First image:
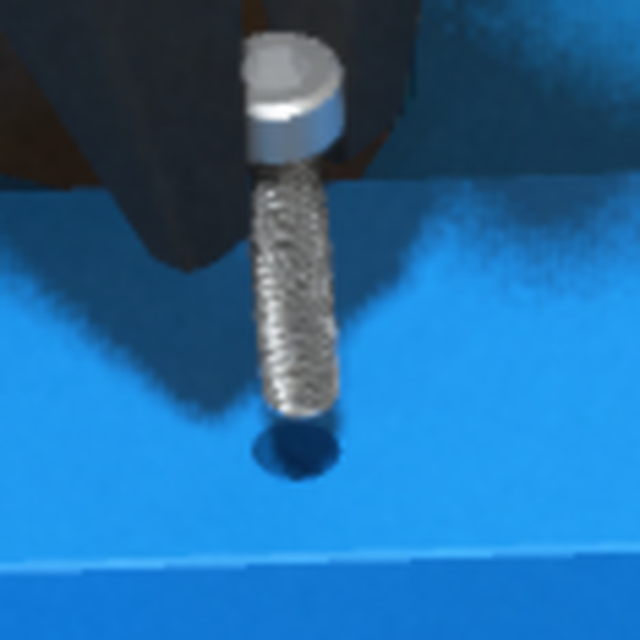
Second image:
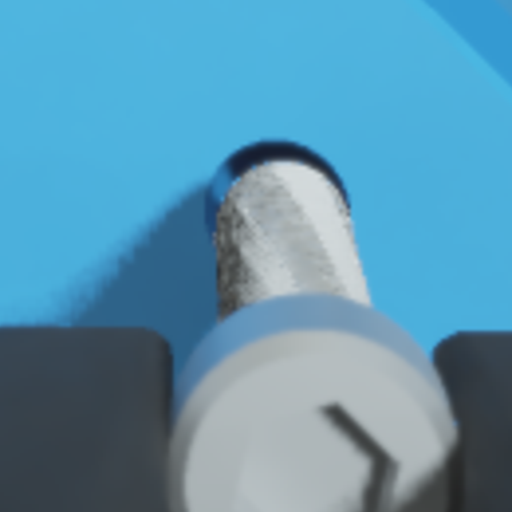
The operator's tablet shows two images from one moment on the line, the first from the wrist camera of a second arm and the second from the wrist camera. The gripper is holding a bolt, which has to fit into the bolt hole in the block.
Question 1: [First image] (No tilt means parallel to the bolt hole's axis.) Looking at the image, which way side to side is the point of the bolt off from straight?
Right
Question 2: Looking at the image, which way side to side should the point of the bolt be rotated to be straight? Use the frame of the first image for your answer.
Left
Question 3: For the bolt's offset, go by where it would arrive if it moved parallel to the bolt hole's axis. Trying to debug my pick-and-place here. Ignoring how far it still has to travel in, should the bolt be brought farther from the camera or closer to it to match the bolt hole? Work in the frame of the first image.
Farther
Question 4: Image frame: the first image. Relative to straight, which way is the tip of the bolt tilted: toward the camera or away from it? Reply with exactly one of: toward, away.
away
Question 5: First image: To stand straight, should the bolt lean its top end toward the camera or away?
away
